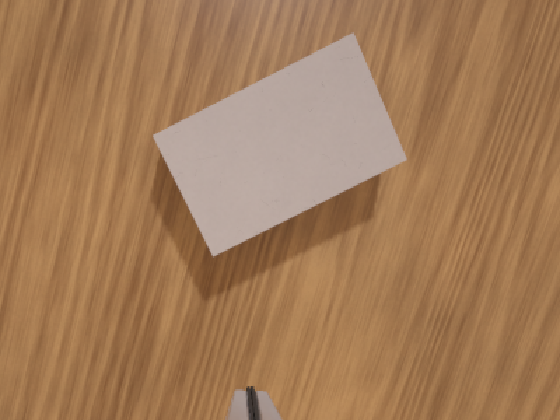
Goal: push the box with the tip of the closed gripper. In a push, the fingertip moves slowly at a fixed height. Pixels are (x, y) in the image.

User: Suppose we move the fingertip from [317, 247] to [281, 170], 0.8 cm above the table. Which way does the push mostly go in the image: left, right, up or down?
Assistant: up

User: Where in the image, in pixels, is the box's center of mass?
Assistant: [276, 152]

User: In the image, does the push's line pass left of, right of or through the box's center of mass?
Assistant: Through it

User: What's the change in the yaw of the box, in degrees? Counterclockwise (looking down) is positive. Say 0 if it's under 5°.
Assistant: 0
